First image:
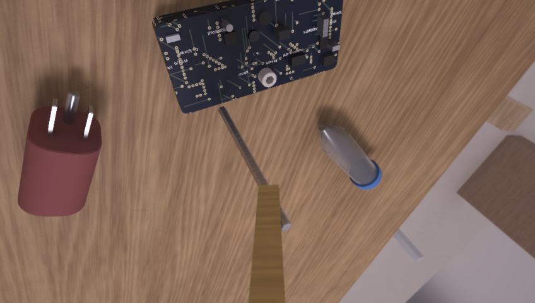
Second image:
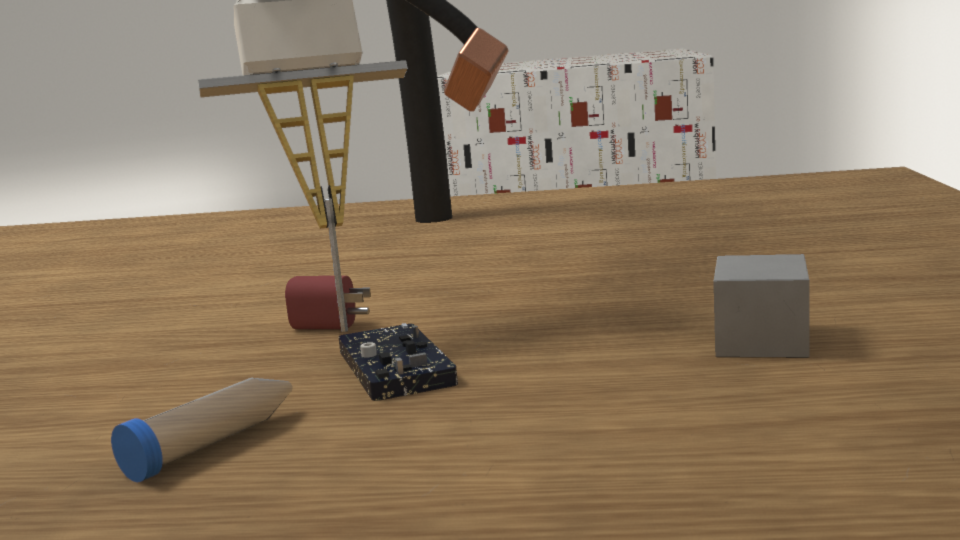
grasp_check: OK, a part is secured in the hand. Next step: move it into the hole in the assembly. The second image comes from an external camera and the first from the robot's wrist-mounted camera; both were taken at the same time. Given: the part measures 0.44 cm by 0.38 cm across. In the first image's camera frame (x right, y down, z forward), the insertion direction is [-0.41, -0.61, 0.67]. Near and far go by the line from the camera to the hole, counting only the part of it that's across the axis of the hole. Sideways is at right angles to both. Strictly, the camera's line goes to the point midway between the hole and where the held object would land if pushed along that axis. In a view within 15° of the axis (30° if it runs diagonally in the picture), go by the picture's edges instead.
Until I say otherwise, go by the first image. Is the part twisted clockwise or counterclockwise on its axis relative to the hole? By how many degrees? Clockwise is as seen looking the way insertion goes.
Hard to tell from this view: somewhere between 12 deg clockwise and 24 deg counterclockwise. I'd look again from closer, or from another side.
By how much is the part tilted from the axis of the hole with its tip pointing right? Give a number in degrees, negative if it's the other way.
1
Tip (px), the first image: (222, 109)
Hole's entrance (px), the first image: (269, 80)
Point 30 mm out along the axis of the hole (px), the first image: (295, 108)
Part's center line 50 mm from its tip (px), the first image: (255, 171)
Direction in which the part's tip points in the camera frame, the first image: [-0.39, -0.62, 0.68]
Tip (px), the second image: (344, 331)
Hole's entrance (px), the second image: (367, 344)
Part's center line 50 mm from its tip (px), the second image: (334, 250)
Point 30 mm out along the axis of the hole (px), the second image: (362, 294)
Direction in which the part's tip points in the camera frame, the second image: [0.09, 0.97, 0.22]
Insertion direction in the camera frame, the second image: [0.08, 0.97, 0.24]
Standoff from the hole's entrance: 1.6 mm
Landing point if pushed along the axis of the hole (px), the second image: (345, 333)
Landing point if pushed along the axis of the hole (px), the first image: (221, 107)
